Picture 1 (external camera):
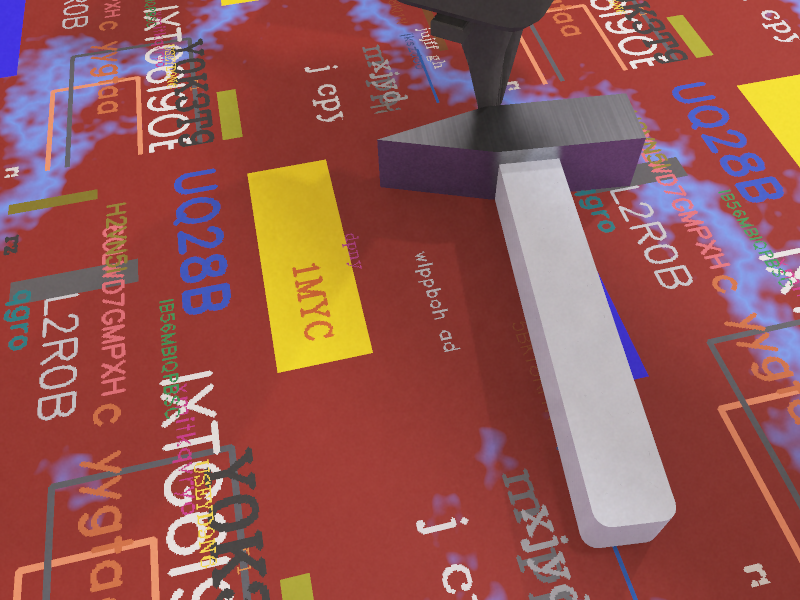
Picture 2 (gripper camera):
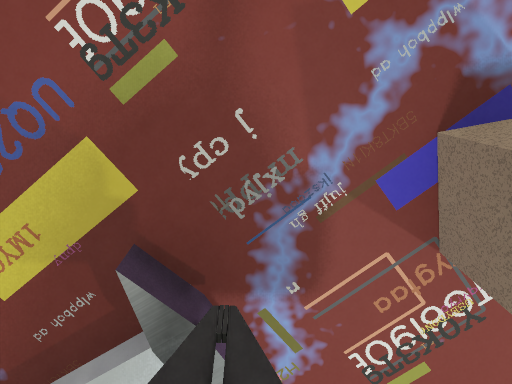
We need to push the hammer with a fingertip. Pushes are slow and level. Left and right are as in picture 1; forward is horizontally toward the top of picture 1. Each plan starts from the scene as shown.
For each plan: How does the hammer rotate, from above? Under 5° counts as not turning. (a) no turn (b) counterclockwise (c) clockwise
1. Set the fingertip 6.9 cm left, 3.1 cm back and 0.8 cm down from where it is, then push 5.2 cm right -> a
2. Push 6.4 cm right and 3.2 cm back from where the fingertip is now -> c
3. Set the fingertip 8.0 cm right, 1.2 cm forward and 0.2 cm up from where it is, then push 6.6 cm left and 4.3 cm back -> a
